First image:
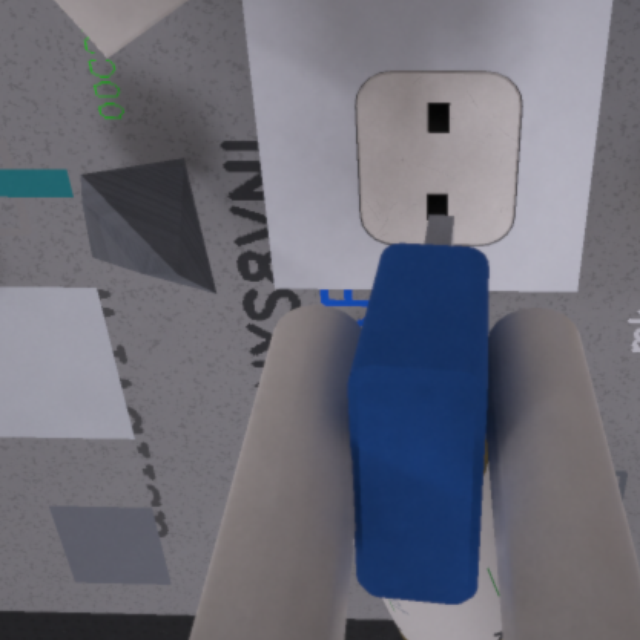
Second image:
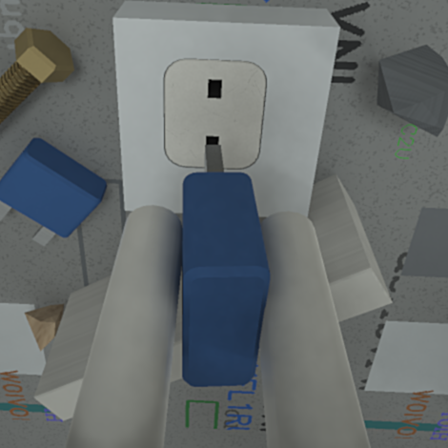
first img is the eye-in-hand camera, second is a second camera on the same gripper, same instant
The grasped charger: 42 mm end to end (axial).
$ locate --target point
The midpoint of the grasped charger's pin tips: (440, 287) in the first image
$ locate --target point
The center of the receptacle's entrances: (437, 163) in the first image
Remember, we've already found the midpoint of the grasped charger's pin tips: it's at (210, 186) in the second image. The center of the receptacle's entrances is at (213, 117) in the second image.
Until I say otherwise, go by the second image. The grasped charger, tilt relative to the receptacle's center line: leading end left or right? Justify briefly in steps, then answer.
Leading end at (210, 186)
30 mm back along its center line: (218, 281)
If it were straight, that would be at (207, 274)
The difference has a component of 11.2 px right
At about 4.74 px/mm, that's 11.2 / 4.74 = 2.4 mm
Its rear end leans asin(2.4 / 30) = 5° that way, so its leading end points left
Answer: Left
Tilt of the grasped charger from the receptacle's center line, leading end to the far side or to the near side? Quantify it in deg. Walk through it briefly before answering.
Leading end at (210, 186)
30 mm back along its center line: (218, 281)
If it were straight, that would be at (207, 274)
The difference has a component of 6.6 px to the far side
At about 3.38 px/mm, that's 6.6 / 3.38 = 2.0 mm
Its rear end leans asin(2.0 / 30) = 4° that way, so its leading end points to the near side
Answer: 4° to the near side
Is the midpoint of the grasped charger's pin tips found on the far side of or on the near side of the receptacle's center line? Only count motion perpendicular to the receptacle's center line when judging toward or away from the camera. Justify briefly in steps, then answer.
The second image: leading end at (210, 186), receptacle at (213, 117)
The first image: leading end at (440, 287), receptacle at (437, 163)
Let g be the gap along the axis, d the offset away from the second image's camera, and s the offset to the right in the second image
s ≈ -0.1 mm
In the second image it looks 18.5 mm out along the axis: 0.49 g + 0.87 d = 18.5
In the first image it looks 20.7 mm out along the axis: 0.49 g - 0.87 d - 0.01 s = 20.7
Solving: g = 40.0 mm, d = -1.3 mm
Answer: Near side
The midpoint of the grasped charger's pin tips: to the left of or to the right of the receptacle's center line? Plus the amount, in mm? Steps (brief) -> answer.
Leading end at (210, 186), receptacle at (213, 117)
Gap along the axis ≈ 40.3 mm
Pushed straight in, it lands at (213, 114)
Its miss has a component of 0.3 px left
Scale that way ≈ 2.88 px/mm
Offset = 0.3 / 2.88 = 0.1 mm
Answer: 0.1 mm left
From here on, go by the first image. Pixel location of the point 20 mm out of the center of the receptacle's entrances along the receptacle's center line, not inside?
(438, 215)
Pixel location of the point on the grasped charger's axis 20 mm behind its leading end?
(431, 369)
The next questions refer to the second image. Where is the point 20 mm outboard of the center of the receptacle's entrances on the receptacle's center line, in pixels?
(212, 149)
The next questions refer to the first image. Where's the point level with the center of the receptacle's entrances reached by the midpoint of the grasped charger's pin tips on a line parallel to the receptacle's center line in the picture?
(438, 168)
